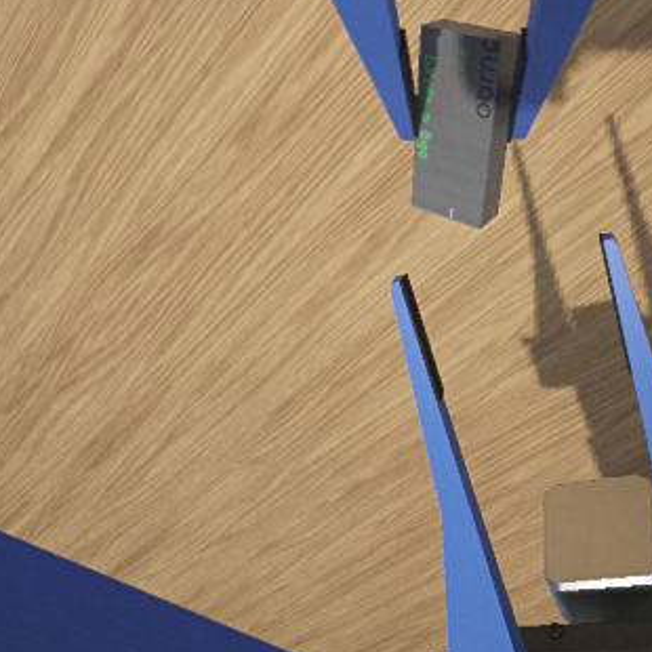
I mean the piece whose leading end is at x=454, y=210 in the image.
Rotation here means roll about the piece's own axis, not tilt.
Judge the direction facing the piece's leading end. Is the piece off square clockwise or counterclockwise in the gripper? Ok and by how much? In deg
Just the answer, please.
Counterclockwise, 29°
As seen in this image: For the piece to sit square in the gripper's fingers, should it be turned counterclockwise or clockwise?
Counterclockwise
